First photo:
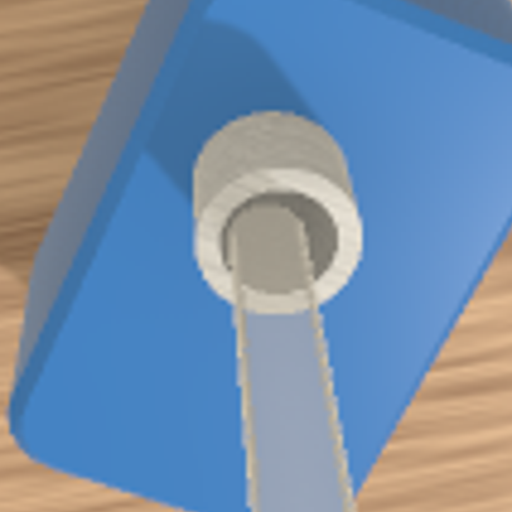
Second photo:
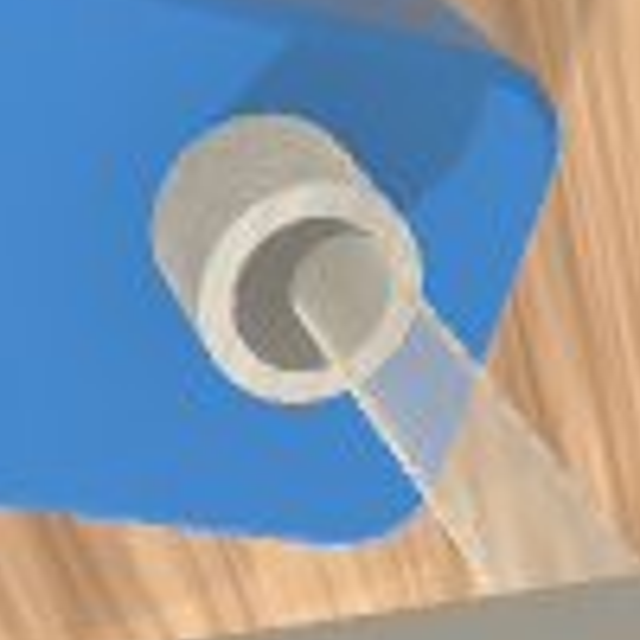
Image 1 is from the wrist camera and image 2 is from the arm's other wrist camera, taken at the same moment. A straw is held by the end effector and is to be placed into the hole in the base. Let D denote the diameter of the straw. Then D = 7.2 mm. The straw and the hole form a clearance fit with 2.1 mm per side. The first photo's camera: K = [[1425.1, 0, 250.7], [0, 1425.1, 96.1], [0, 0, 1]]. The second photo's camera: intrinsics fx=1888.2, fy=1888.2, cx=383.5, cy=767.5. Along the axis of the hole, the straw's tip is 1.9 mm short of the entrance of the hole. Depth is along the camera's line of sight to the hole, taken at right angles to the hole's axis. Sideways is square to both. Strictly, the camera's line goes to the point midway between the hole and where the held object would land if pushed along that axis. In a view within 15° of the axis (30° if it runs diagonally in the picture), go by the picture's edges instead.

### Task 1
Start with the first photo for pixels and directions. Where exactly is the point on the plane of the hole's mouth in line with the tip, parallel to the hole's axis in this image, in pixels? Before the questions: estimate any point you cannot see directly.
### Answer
(265, 228)

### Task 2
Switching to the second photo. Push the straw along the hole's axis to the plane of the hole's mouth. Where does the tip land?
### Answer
(333, 273)

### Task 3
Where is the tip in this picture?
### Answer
(342, 285)

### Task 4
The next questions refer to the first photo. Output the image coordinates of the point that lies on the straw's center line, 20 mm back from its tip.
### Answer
(282, 359)

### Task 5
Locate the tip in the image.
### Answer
(267, 238)

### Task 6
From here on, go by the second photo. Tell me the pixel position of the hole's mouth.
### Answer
(312, 296)

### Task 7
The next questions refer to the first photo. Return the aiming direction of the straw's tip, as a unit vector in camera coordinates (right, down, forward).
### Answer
[-0.05, -0.40, 0.91]

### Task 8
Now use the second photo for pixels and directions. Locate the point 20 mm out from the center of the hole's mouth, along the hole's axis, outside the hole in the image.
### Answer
(413, 436)

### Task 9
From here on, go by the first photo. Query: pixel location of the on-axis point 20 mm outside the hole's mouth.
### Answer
(296, 362)

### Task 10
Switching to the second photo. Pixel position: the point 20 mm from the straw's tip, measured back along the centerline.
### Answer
(449, 426)

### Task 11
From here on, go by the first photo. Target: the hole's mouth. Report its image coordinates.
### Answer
(279, 243)
